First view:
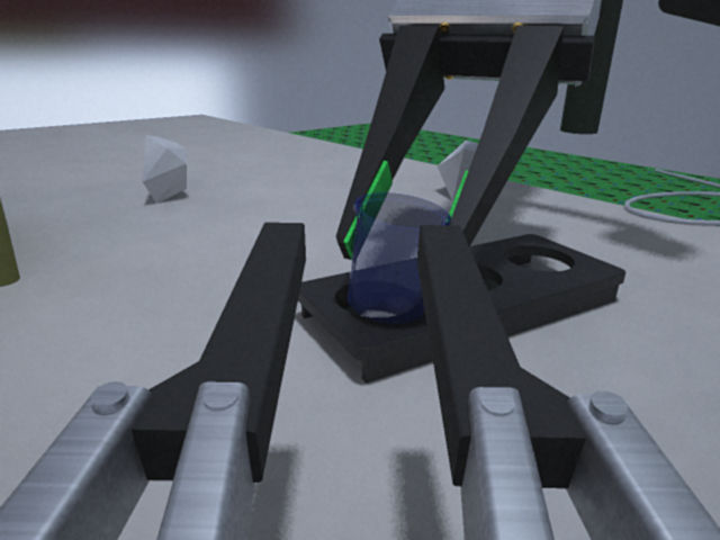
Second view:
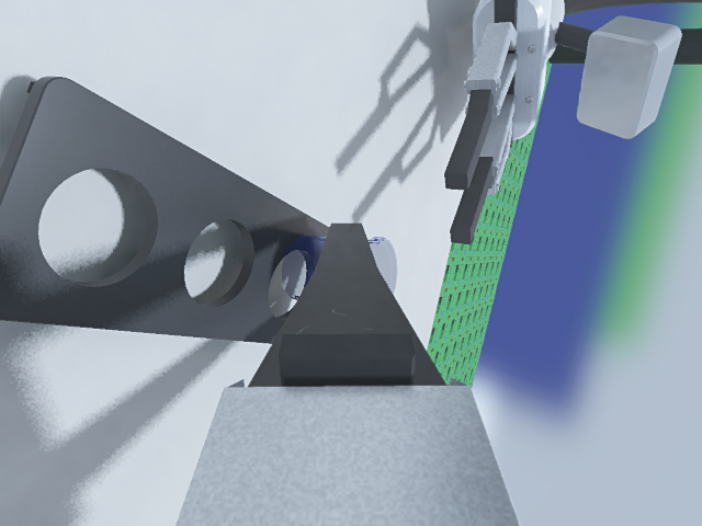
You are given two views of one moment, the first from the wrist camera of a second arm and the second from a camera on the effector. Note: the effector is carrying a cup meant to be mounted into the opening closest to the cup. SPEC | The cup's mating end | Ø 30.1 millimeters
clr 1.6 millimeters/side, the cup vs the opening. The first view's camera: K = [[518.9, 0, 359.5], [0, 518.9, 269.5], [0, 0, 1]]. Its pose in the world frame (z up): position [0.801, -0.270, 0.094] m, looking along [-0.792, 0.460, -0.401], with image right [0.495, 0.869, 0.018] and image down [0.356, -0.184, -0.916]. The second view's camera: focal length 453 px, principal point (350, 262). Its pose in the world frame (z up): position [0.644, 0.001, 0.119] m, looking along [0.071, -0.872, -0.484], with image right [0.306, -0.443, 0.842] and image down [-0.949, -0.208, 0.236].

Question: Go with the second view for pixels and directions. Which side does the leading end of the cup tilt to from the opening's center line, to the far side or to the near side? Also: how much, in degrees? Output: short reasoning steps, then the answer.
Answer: Leading end at (303, 267)
10 mm back along its center line: (321, 270)
If it were straight, that would be at (321, 273)
The difference has a component of 0.8 px to the near side
At about 1.2 px/mm, that's 0.8 / 1.2 = 0.7 mm
Its rear end leans asin(0.7 / 10) = 4° that way, so its leading end points to the far side
So: far side, 4°

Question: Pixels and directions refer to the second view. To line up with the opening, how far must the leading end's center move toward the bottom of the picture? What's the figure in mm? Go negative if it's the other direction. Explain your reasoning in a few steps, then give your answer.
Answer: Leading end at (303, 267), opening at (293, 285)
Gap along the axis ≈ 2.1 mm
Pushed straight in, it lands at (300, 266)
Its miss has a component of 19.5 px toward the top of the picture
Scale that way ≈ 2.19 px/mm
Offset = 19.5 / 2.19 = 8.9 mm
So: 8.9

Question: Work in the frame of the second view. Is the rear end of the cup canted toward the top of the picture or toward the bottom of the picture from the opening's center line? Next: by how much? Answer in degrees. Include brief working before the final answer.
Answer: Leading end at (303, 267)
10 mm back along its center line: (321, 270)
If it were straight, that would be at (321, 273)
The difference has a component of 2.5 px toward the top of the picture
At about 2.25 px/mm, that's 2.5 / 2.25 = 1.1 mm
Its rear end leans asin(1.1 / 10) = 6° that way, so its leading end points toward the bottom of the picture
So: up, 6°
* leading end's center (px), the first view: (385, 302)
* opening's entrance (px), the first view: (375, 297)
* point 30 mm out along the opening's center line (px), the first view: (378, 227)
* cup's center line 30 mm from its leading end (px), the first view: (398, 232)
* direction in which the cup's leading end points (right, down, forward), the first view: [-0.13, 0.88, 0.45]
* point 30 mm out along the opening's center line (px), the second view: (348, 303)
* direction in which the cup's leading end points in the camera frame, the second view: [-0.84, -0.11, 0.53]
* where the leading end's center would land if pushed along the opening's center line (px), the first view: (385, 307)

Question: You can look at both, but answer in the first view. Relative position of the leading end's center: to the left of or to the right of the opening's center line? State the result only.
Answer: right

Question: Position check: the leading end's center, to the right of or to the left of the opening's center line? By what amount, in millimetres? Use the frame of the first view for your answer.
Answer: right, 4.1 mm

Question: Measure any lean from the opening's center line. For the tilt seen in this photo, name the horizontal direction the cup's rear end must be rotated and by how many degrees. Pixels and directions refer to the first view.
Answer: Left, 7°

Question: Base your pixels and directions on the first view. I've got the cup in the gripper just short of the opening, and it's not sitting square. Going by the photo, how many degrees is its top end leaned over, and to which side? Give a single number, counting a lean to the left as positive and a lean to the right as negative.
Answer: -7°
